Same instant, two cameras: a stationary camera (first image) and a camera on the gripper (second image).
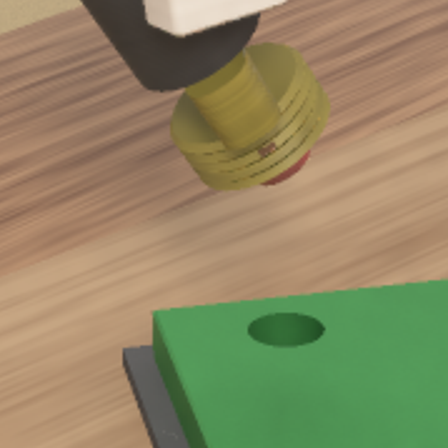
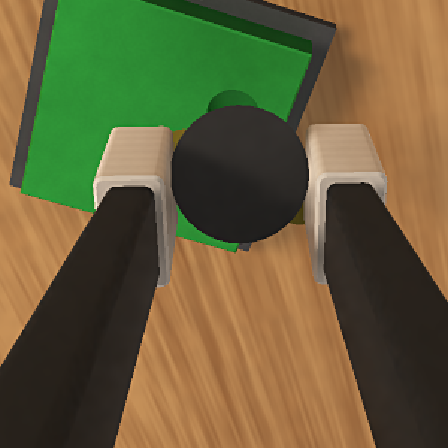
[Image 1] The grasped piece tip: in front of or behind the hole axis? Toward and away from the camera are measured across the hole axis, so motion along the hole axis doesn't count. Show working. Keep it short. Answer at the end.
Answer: Image 1: leading end at (280, 161), hole at (286, 329)
Image 2: leading end at (243, 179), hole at (233, 113)
Let g be the gap along the axis, d the offset away from image 1's camera, and s the offset to the right in image 1
s ≈ -0.7 mm
In image 1 it looks 26.5 mm out along the axis: 0.9 g + 0.44 d = 26.5
In image 2 it looks 3.9 mm across the axis (right is positive): 0.91 d - 0.41 s = 3.9
Solving: g = 27.5 mm, d = 4.0 mm
So: Behind
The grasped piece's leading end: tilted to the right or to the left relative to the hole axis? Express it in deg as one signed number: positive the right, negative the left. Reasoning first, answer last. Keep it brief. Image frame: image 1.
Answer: Leading end at (280, 161)
20 mm back along its center line: (218, 71)
If it were straight, that would be at (280, 40)
The difference has a component of 61.6 px to the left
At about 6.52 px/mm, that's 61.6 / 6.52 = 9.4 mm
Its back end leans asin(9.4 / 20) = 28° that way, so its leading end points to the right
So: +28
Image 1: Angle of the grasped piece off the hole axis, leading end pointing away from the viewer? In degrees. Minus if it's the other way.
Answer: +17
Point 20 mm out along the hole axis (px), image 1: (285, 215)
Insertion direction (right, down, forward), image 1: [0.01, 0.91, 0.40]
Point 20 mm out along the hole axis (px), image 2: (228, 155)
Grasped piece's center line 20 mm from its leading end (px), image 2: (242, 177)
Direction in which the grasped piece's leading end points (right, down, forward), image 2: [0.01, -0.01, 1.00]
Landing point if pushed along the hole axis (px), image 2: (249, 119)
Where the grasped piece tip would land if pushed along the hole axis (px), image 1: (281, 318)
